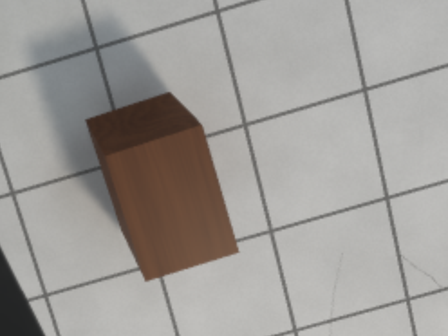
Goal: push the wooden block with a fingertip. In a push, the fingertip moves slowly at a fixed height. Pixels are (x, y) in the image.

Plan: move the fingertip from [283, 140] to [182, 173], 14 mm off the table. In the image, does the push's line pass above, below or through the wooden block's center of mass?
Through it

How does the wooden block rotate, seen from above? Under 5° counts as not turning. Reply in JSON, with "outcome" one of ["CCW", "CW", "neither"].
{"outcome": "neither"}
